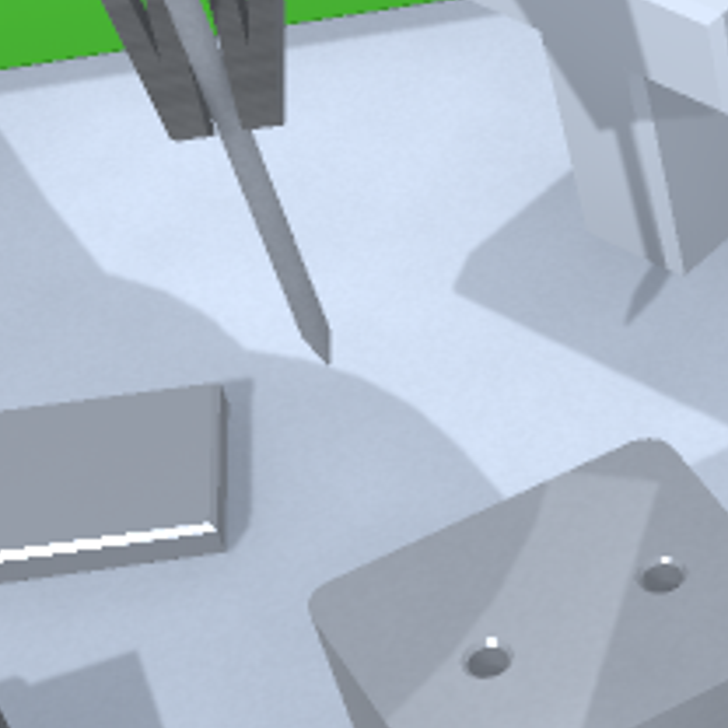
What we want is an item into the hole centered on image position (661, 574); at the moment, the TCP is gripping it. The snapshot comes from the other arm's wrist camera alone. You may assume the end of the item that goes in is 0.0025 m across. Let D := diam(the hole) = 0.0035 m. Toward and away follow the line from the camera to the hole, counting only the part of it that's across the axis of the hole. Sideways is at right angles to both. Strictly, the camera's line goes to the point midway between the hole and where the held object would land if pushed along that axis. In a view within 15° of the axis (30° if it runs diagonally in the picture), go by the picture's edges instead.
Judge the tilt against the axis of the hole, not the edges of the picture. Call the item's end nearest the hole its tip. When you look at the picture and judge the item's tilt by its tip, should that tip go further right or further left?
The tip should go further left.
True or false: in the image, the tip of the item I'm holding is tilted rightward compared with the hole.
True
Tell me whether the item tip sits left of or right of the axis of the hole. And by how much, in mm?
left, 22 mm
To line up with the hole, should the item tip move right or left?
right
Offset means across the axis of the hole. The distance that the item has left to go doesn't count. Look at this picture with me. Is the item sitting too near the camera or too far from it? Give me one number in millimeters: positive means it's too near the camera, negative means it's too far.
-26 mm
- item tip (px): (328, 363)
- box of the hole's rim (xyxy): [641, 560, 681, 589]
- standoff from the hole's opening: 10 mm
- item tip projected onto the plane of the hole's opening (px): (355, 442)
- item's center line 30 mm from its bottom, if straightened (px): (233, 84)
